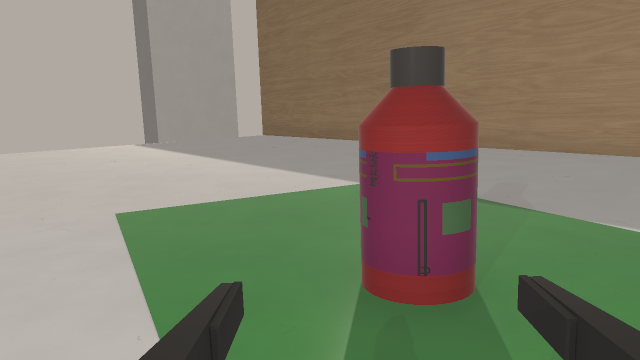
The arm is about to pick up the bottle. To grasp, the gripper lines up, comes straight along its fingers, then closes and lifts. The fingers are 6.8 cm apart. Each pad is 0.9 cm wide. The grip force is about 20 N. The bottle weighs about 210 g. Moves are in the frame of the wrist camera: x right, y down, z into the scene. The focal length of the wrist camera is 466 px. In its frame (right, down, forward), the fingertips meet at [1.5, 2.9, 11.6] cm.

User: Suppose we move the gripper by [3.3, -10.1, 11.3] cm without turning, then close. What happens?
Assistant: The fingers miss it, and close on air.

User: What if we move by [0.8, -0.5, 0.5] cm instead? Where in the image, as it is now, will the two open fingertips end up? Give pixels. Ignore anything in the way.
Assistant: [277, 274] and [541, 268]

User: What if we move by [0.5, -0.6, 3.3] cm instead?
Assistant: [274, 252] and [488, 247]

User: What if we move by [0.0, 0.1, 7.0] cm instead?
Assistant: [272, 255] and [442, 251]

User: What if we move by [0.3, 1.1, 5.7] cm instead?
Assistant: [275, 287] and [458, 283]

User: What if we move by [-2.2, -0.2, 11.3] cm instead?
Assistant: [236, 236] and [375, 233]

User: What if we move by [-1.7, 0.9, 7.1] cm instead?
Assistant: [229, 274] and [398, 271]
